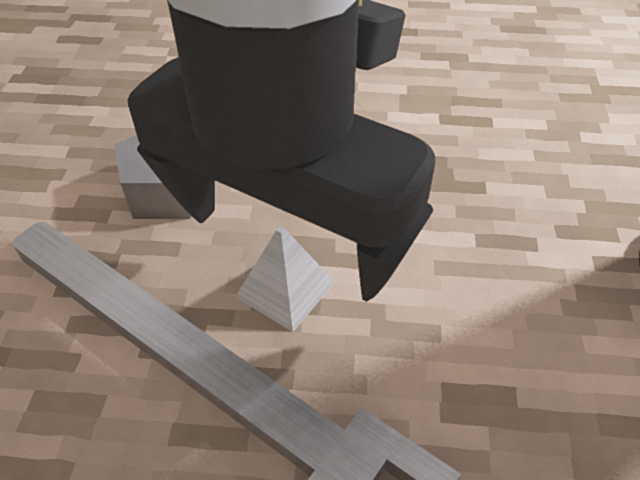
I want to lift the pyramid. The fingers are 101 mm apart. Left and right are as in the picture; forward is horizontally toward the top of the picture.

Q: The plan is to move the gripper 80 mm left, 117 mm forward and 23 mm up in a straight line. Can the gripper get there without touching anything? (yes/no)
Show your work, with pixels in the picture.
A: Path of the gripper's tip: [284, 252] to [161, 86]
Height above the table: 34 mm to 56 mm
Nothing is in the way.
Answer: yes
